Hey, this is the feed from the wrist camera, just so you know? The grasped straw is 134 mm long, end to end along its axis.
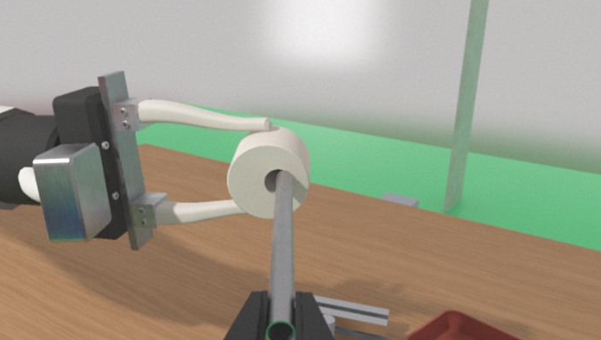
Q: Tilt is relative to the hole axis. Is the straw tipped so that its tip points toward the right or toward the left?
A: Its tip points toward the left.

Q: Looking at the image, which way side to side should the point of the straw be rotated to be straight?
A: Right

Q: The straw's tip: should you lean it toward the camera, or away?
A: toward

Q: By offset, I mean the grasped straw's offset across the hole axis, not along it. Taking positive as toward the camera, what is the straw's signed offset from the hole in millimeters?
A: +3.7 mm

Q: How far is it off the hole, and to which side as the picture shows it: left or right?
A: 2.8 mm to the right

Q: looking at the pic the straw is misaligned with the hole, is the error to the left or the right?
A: to the right

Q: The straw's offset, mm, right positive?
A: 2.8 mm
